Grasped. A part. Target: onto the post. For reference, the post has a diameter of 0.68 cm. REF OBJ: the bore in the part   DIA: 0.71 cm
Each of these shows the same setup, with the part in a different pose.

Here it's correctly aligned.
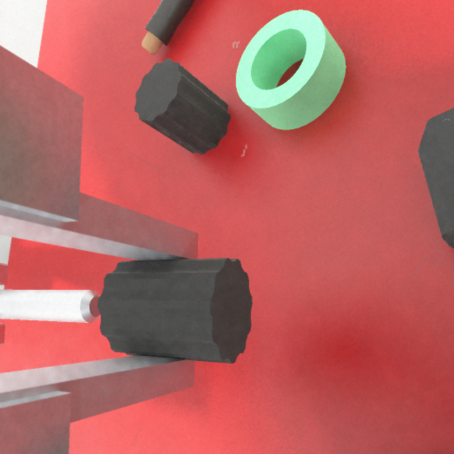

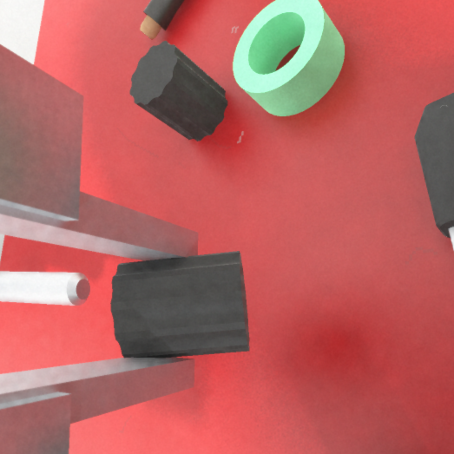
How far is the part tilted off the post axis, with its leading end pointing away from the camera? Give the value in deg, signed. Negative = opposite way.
-19
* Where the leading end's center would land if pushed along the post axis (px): [82, 308]

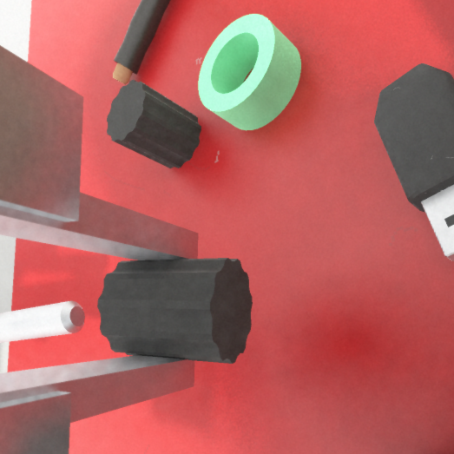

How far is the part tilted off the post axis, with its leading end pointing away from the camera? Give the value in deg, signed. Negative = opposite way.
-2
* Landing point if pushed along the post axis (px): [83, 314]

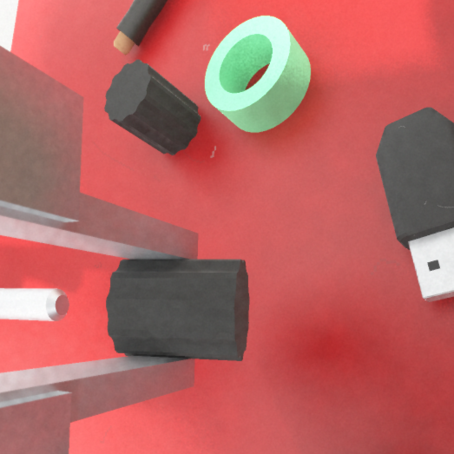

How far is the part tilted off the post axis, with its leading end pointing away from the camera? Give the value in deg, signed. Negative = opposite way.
-11
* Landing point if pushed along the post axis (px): [62, 305]

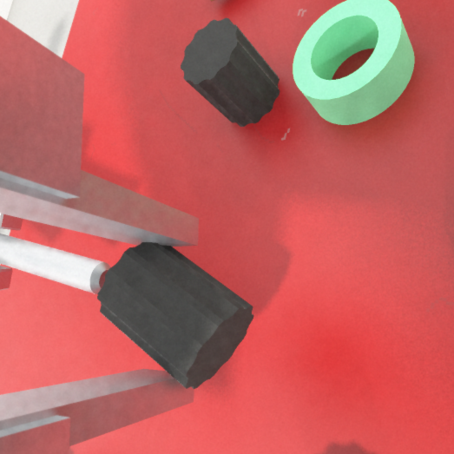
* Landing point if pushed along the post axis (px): [107, 270]

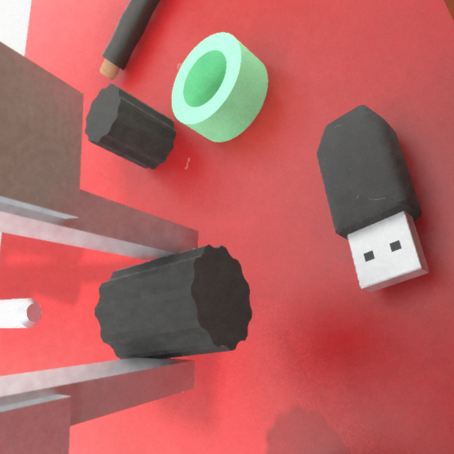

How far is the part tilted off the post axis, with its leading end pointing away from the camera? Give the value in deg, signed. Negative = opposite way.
6
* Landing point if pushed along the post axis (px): [36, 317]

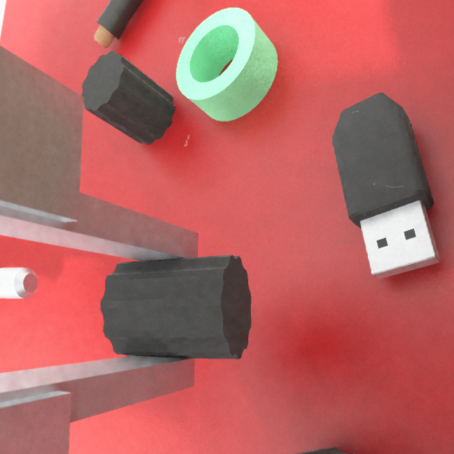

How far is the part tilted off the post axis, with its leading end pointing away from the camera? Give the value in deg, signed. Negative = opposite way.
-3
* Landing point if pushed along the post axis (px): [32, 306]

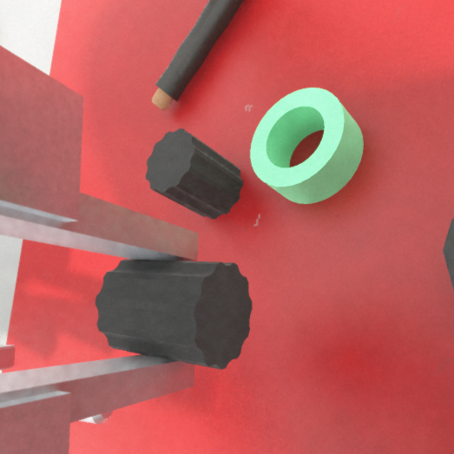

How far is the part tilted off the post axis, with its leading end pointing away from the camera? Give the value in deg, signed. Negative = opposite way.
7
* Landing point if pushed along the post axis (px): [117, 304]
